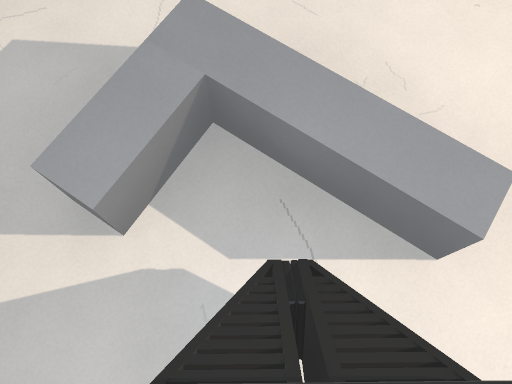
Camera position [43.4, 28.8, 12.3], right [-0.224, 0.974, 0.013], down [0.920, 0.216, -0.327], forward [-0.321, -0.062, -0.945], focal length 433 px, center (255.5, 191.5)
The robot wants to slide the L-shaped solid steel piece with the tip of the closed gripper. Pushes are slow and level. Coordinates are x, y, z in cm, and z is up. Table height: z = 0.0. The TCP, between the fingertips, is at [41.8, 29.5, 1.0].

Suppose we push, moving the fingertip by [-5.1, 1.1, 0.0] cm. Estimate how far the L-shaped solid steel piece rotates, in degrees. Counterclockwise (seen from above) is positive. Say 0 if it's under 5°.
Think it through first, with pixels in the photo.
The push goes from [288, 286] to [360, 124].
In the photo, it goes mostly up.
The center of mass is at [259, 131]. Projected to the push's height, it's at [258, 136].
The push's line passes right of the center of mass.
Pushing up, right of the center of mass, turns it counterclockwise.
Answer: 26
